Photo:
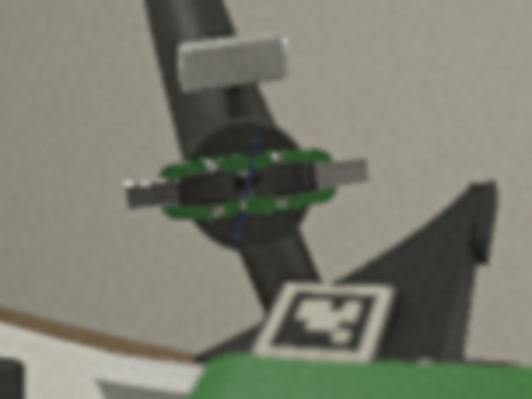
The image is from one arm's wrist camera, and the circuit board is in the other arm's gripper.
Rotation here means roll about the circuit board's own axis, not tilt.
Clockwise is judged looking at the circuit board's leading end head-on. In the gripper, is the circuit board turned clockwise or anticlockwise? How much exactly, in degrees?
Clockwise, 20°
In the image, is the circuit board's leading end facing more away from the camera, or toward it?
Toward
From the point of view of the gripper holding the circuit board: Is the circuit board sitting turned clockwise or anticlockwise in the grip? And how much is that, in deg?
Anticlockwise, 20°
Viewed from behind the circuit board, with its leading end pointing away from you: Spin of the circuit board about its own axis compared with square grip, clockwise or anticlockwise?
Anticlockwise
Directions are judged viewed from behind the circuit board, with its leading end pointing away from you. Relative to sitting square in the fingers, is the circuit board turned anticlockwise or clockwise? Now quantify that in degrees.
Anticlockwise, 20°
